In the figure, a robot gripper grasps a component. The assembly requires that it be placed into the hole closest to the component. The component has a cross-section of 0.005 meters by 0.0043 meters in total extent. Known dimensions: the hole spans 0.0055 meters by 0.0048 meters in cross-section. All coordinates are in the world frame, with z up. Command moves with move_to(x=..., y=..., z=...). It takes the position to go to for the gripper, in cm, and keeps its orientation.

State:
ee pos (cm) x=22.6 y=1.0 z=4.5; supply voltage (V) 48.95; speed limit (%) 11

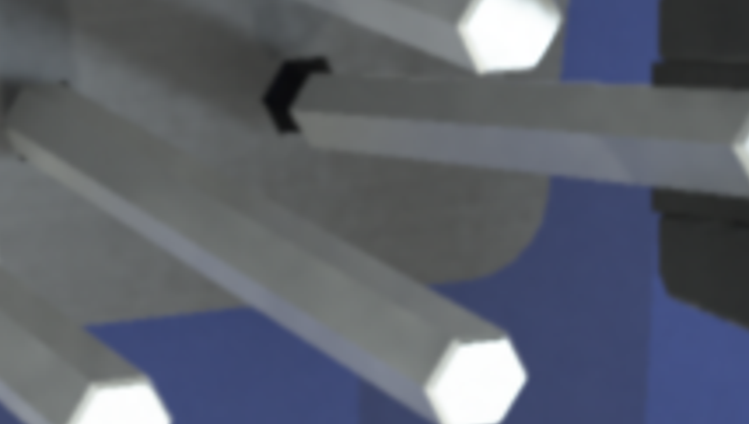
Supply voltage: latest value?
48.95 V

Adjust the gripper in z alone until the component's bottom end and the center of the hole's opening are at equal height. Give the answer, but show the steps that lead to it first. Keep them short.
Now at x=22.6 y=1.0 z=4.5
Move by x=0.0 y=0.0 z=-0.3
x: 22.6 + 0.0 = 22.6
y: 1.0 + 0.0 = 1.0
z: 4.5 - 0.3 = 4.2
Final answer: move_to(x=22.6, y=1.0, z=4.2)
